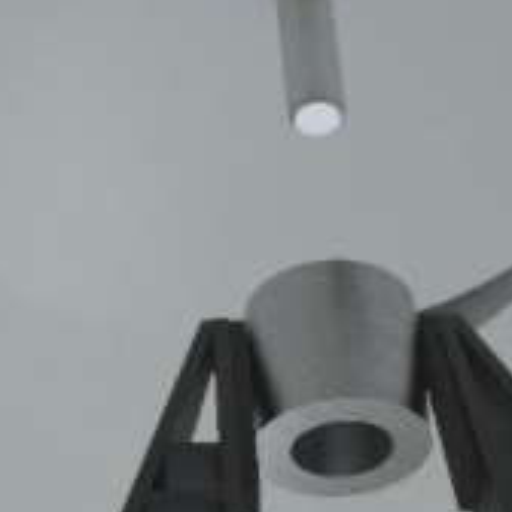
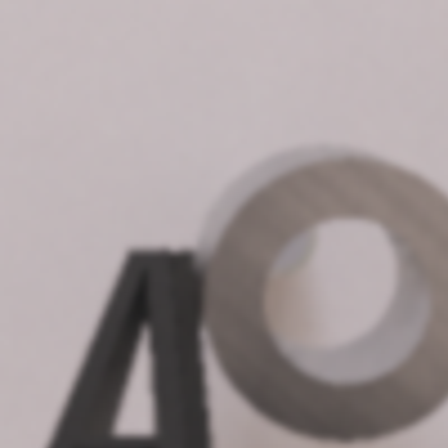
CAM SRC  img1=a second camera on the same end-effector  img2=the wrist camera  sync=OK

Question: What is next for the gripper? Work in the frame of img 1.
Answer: It's lined up and straight, so slide it straight on.

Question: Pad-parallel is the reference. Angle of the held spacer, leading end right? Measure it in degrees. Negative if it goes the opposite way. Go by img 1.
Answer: 0
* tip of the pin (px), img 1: [317, 118]
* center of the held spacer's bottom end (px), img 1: [329, 312]
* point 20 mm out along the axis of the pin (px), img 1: [330, 238]
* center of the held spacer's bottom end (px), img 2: [321, 273]
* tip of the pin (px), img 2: [277, 236]
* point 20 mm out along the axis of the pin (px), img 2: [295, 258]
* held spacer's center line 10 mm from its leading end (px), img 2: [334, 287]
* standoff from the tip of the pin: 31.0 mm
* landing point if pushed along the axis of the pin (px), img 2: [289, 236]
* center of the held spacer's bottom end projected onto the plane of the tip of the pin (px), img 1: [309, 118]
